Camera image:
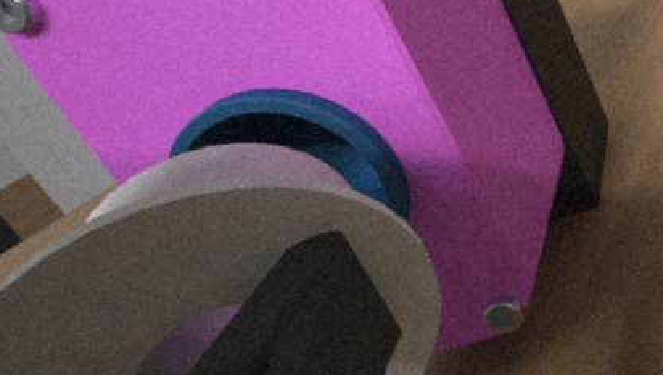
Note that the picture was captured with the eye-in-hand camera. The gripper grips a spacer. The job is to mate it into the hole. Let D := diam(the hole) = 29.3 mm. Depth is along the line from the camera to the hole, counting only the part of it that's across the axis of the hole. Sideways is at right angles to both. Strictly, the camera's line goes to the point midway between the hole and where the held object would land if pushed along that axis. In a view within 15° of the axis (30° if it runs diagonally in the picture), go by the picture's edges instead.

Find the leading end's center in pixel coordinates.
(232, 252)
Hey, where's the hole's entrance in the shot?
(285, 200)
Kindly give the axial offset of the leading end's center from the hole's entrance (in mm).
17.1
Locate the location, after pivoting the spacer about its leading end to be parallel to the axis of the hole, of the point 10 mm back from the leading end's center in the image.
(170, 319)
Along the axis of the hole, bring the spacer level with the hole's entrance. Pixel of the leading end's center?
(307, 170)
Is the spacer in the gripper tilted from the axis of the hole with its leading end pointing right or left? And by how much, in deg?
22° left
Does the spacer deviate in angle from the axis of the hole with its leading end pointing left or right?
Left
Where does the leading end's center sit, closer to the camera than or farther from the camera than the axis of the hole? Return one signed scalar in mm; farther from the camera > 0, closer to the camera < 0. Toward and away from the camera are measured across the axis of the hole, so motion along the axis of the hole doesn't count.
-6.7
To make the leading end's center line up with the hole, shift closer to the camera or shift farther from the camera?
Farther
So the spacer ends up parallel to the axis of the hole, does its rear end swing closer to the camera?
No
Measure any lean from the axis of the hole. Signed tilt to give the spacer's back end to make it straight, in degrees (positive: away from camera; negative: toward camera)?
+24°
